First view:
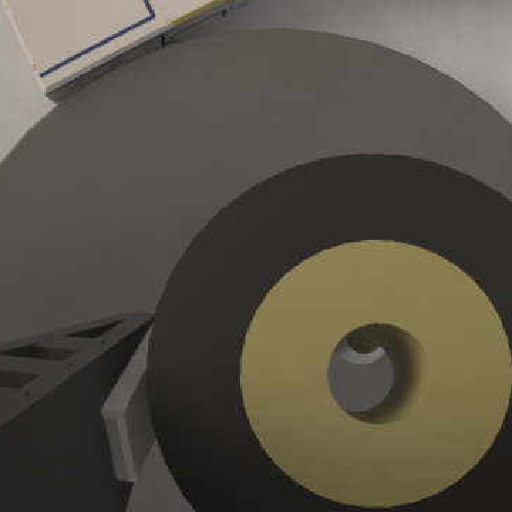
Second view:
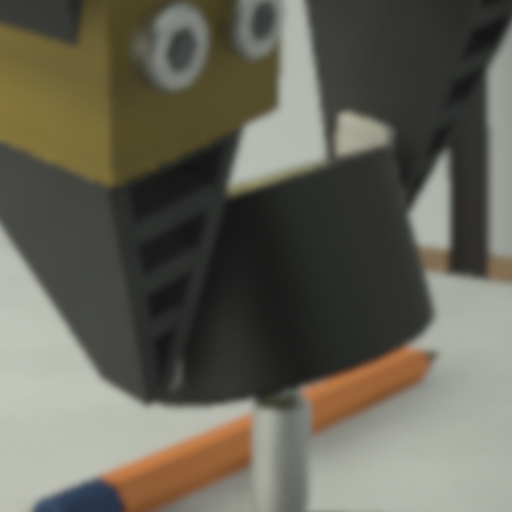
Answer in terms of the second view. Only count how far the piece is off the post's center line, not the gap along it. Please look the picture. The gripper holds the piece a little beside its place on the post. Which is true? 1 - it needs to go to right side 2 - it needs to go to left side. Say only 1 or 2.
2

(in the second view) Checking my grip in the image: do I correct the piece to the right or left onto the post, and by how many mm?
Left, 0.9 mm

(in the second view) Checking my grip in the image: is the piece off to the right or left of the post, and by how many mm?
Right, 0.9 mm

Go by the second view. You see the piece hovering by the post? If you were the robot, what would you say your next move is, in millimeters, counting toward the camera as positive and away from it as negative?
-3.5 mm

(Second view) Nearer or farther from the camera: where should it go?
farther

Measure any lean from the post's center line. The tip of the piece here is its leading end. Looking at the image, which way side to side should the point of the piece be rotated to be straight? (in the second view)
Left

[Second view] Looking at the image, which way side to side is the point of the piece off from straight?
Right

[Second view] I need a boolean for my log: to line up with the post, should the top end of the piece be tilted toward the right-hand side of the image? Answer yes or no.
yes

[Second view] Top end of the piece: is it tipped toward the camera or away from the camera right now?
away

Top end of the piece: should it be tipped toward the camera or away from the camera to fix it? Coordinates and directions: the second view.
toward
